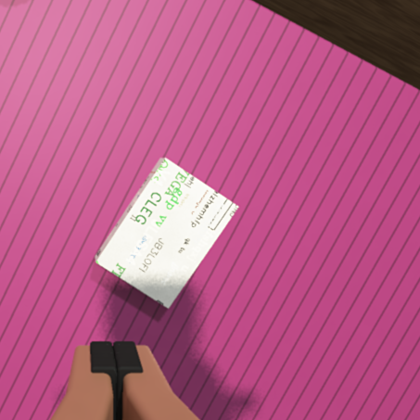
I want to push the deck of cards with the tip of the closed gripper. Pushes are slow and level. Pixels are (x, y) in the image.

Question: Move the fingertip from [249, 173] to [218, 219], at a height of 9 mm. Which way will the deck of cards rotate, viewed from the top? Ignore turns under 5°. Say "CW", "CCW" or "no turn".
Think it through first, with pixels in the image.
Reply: In the image, it goes mostly down.
The center of mass is at [164, 232].
The push's line passes right of the center of mass.
Pushing down, right of the center of mass, turns it clockwise.
Answer: CW
